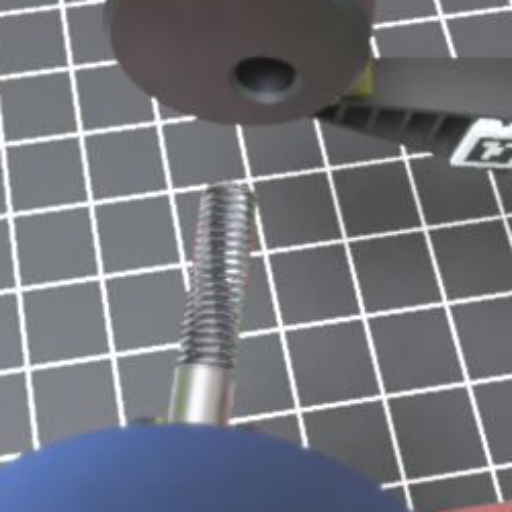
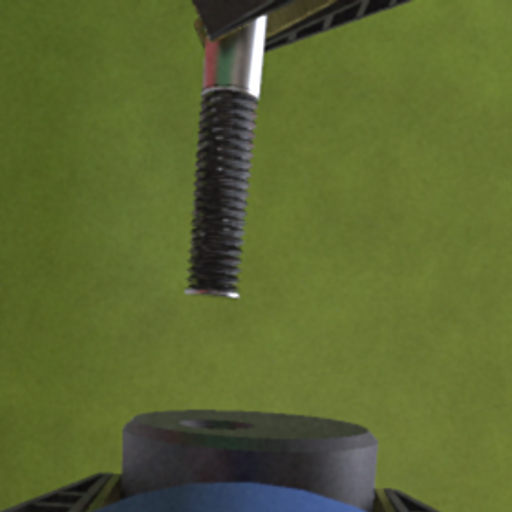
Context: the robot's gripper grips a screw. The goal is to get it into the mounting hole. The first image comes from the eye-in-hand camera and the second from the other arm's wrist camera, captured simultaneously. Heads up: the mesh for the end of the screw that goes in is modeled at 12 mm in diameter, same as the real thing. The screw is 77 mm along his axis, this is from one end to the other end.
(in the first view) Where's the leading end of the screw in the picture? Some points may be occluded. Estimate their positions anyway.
(230, 195)

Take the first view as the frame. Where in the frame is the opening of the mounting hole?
(264, 80)

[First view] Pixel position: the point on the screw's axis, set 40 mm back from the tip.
(204, 377)

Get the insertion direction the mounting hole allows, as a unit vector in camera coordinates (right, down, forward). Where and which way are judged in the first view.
[0.14, -0.96, 0.26]

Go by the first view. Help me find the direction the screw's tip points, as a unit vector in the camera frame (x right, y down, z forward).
[0.14, -0.94, 0.30]

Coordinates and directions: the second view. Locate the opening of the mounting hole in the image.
(217, 424)

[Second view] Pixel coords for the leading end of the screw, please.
(211, 296)

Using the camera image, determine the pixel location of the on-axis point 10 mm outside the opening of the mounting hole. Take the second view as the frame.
(219, 376)

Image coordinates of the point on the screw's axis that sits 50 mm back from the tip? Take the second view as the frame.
(234, 42)

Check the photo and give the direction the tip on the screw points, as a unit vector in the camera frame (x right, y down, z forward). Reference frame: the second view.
[-0.09, 0.99, 0.14]

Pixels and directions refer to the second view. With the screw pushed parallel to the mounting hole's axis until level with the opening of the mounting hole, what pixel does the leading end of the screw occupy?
(205, 421)

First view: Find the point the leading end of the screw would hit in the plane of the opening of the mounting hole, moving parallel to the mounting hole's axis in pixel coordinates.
(245, 85)

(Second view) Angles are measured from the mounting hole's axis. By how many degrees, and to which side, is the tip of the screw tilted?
3° to the left

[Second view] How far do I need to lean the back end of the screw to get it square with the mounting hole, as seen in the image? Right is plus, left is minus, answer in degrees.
-3°

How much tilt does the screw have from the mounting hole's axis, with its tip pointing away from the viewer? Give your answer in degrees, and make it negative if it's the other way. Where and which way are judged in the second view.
0

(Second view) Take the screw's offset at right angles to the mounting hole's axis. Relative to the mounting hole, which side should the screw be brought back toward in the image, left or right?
Right

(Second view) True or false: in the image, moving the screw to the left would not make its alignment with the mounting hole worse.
False

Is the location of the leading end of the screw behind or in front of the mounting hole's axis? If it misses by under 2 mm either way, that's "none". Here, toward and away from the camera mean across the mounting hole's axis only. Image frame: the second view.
behind

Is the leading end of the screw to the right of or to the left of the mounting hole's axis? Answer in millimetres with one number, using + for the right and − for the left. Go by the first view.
-3.8

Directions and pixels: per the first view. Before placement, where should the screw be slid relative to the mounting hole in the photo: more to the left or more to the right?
It should be slid more to the right.
